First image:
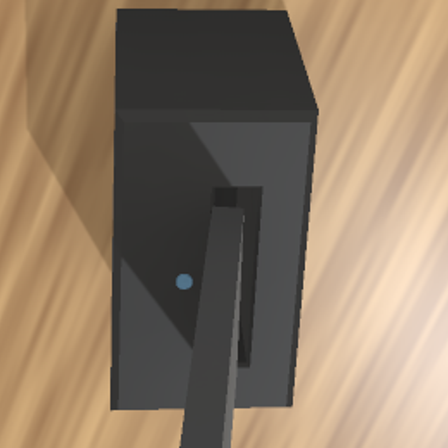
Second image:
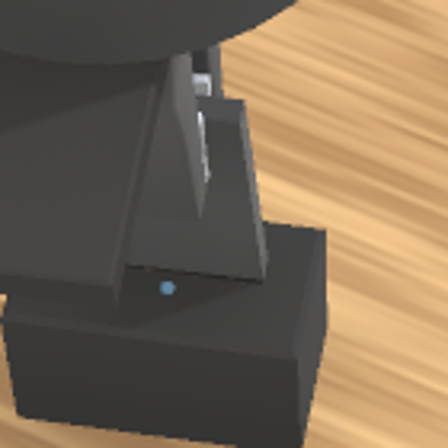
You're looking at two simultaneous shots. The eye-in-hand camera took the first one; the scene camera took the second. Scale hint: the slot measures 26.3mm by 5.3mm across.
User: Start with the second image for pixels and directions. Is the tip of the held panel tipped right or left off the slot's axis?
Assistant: right
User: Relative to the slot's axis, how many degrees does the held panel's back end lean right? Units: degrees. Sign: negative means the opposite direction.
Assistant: -3
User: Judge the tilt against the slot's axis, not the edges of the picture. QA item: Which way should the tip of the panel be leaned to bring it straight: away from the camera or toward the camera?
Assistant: The tip should be leaned 8° toward the camera.
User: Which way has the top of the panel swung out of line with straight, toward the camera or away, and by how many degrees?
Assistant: Toward the camera, 8°
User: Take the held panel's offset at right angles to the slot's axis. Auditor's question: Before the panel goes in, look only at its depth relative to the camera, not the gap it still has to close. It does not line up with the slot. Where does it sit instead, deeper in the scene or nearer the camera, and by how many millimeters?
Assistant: Nearer the camera, 1.1 mm
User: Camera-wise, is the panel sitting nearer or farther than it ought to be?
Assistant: nearer
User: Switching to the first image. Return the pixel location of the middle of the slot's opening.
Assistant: [231, 280]
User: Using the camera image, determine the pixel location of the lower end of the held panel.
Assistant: [225, 292]
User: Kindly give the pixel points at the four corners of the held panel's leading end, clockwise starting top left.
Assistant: [212, 205], [244, 207], [236, 374], [207, 371]
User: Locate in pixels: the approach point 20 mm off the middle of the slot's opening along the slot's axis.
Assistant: [248, 400]
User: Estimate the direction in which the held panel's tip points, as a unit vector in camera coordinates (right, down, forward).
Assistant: [0.08, -0.34, 0.94]
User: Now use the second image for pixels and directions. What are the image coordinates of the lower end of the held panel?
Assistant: [183, 259]
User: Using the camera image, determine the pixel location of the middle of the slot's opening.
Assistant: [175, 256]
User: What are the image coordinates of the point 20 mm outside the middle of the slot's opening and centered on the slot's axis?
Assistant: [168, 179]
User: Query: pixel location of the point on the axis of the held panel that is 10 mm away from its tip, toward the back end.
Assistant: [177, 230]
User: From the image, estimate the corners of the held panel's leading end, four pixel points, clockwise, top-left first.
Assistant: [103, 239], [267, 258], [263, 280], [99, 261]
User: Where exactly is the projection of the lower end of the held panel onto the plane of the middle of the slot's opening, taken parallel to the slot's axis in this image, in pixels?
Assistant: [183, 262]
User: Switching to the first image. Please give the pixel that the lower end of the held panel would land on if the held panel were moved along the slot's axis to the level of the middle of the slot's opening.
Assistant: [224, 289]
